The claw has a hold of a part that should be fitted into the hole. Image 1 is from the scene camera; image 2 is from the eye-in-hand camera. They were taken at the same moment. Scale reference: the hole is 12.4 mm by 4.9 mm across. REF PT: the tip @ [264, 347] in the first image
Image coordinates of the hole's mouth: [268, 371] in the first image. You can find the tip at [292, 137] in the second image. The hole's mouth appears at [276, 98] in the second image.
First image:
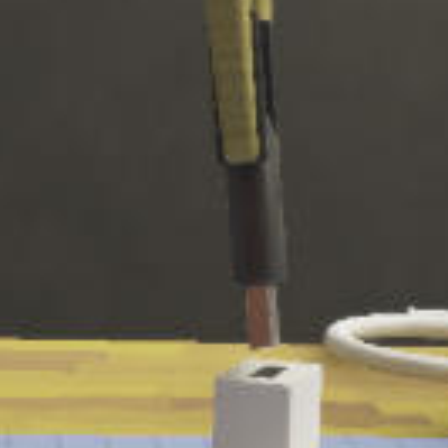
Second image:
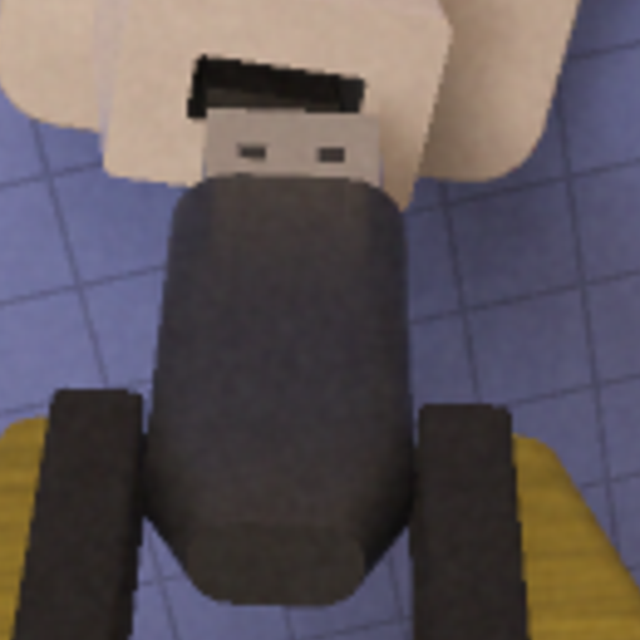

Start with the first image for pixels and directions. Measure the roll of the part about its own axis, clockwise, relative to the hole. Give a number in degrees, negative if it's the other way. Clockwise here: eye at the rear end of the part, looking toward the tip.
-10
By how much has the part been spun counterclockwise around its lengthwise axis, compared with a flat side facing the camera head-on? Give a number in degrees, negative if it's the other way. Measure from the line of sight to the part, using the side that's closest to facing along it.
-7
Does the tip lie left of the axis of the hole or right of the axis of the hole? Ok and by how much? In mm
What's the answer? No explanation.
left, 1 mm
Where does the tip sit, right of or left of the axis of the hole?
left
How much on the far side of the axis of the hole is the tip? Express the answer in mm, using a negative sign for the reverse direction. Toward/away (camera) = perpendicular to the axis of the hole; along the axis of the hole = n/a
-1
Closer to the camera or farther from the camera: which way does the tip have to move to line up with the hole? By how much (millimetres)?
farther, 1 mm
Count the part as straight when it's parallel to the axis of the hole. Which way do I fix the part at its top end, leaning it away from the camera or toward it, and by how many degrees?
Toward the camera, 8°
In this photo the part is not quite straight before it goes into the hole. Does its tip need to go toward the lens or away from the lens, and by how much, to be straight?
Away from the lens, 8°
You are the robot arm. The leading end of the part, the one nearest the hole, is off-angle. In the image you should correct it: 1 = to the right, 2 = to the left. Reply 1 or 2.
2
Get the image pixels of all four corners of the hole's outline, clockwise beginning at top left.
[247, 376], [265, 365], [290, 367], [272, 378]
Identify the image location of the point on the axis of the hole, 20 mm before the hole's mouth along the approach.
[272, 267]
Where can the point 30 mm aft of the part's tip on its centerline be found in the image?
[253, 188]
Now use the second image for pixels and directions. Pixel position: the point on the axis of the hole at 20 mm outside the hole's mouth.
[310, 226]
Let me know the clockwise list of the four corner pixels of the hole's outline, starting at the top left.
[196, 53], [367, 78], [353, 141], [184, 118]
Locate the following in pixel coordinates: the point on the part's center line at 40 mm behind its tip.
[277, 511]
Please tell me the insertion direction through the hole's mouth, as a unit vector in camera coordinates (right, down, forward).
[-0.11, -0.55, 0.82]
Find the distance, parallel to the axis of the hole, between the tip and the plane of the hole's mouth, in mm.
5 mm
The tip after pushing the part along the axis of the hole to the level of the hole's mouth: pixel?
[284, 110]
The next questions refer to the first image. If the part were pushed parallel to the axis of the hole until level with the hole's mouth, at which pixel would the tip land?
[263, 372]
